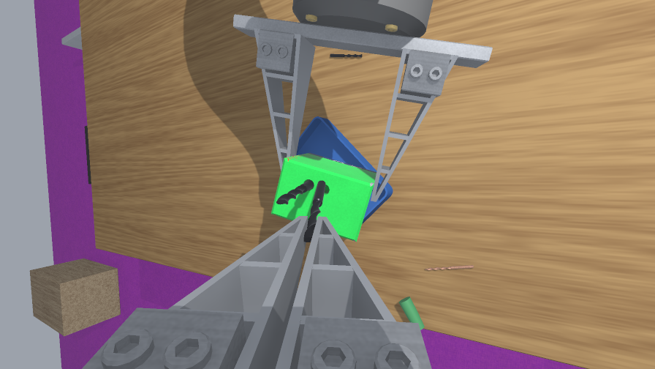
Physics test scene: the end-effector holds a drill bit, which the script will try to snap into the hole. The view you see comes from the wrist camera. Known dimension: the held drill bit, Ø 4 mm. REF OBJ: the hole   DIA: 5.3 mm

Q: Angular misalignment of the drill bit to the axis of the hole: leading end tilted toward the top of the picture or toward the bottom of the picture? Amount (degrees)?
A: 11° up
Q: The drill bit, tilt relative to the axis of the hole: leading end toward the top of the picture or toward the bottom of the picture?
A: up
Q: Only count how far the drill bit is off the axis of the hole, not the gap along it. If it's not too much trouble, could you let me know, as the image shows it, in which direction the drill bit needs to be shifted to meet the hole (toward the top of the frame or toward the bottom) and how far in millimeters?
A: Toward the bottom of the frame, 3.0 mm
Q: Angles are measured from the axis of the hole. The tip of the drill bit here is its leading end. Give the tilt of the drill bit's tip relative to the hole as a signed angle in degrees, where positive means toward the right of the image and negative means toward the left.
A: -7°
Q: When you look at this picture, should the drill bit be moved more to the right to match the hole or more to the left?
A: right
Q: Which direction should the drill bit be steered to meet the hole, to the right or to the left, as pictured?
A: It should be steered to the right.
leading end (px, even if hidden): (321, 184)
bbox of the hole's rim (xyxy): [318, 184, 329, 195]
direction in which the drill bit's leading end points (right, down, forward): [0.06, -0.34, 0.94]
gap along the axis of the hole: 0.9 mm
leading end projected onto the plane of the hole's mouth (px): (322, 183)
